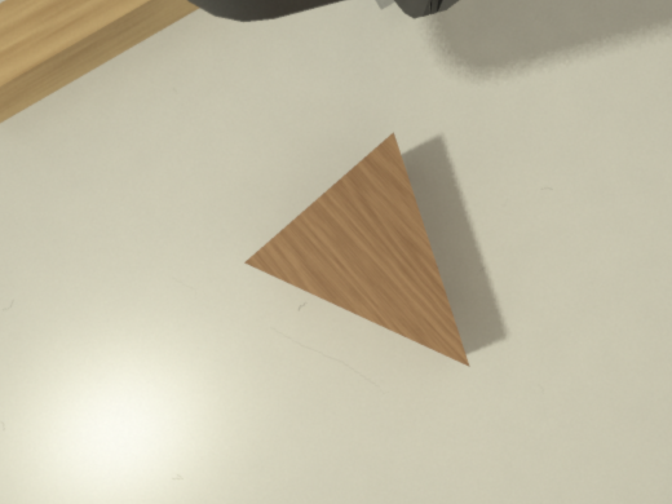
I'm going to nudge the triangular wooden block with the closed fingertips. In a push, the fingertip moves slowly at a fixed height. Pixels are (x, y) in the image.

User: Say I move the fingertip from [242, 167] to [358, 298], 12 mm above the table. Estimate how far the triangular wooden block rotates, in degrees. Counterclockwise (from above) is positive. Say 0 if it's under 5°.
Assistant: 33
